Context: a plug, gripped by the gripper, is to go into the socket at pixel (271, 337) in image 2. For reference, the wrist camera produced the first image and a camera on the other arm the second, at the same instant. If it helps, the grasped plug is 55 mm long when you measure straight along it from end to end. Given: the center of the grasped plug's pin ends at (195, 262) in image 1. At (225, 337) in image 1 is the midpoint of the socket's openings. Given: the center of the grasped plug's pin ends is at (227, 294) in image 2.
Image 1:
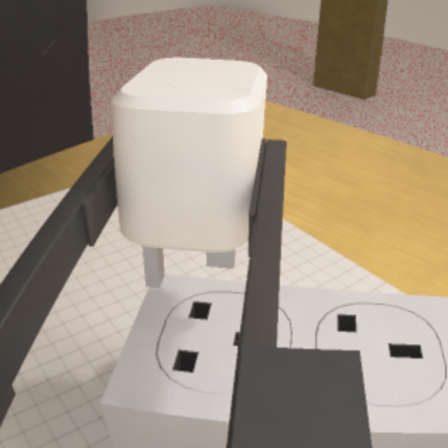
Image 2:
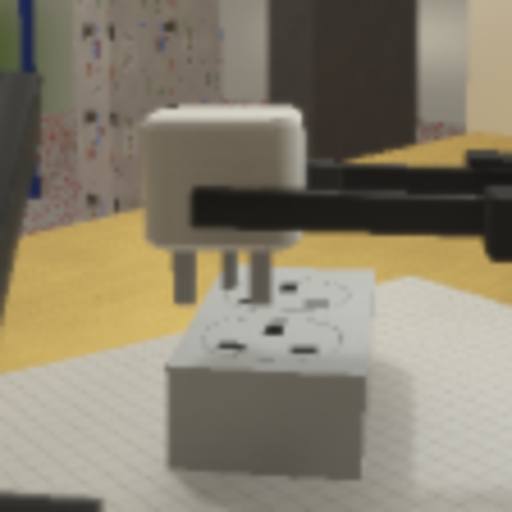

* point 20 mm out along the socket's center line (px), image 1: (224, 282)
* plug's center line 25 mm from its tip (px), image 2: (225, 212)
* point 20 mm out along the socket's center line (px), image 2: (272, 276)
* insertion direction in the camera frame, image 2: [0.02, 0.97, 0.24]
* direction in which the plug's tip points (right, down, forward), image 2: [0.03, 0.97, 0.22]
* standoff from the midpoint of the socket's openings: 17 mm
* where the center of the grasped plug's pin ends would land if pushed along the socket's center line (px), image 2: (227, 347)
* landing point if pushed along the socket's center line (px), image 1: (197, 307)
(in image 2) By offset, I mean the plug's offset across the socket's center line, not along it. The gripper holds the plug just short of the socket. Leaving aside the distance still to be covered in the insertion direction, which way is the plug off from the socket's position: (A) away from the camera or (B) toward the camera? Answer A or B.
B
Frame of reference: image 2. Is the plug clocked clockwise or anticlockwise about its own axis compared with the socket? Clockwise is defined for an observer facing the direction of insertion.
anticlockwise
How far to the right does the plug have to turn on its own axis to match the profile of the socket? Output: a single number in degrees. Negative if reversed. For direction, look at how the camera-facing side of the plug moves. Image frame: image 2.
-2.3
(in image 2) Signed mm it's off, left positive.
13 mm
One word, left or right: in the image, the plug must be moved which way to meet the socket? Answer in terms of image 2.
right
